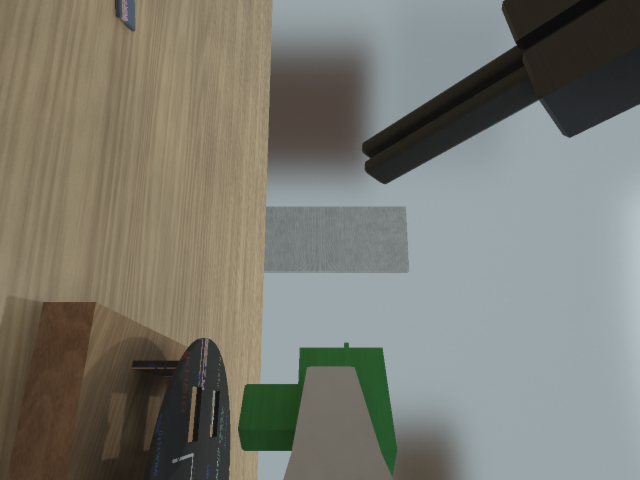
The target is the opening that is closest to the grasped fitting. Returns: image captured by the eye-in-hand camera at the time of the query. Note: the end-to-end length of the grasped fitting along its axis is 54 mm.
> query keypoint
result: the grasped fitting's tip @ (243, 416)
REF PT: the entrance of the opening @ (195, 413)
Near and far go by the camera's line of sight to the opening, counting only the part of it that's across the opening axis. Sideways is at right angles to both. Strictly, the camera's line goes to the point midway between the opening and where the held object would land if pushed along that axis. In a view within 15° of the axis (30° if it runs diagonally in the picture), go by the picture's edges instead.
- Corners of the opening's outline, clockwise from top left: (192, 385), (202, 387), (197, 441), (187, 444)
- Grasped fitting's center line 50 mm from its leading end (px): (375, 416)
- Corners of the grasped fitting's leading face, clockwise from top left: (244, 385), (247, 405), (241, 449), (237, 429)
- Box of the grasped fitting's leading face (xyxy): [237, 385, 247, 449]
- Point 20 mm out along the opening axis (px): (249, 413)
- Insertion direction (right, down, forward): [-1.00, 0.00, 0.00]
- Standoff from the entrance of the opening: 0.017 m
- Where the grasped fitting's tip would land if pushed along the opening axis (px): (197, 416)

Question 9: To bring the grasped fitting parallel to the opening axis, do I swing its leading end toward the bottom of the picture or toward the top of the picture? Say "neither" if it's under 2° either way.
neither

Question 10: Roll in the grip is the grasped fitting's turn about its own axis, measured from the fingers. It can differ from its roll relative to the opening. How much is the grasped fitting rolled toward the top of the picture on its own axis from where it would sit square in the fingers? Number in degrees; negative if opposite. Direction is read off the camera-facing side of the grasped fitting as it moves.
-18

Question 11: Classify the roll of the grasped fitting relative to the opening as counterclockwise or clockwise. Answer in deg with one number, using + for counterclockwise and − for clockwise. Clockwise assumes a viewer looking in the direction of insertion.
-34

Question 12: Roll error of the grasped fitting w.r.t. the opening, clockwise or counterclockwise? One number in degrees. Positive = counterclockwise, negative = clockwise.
-34
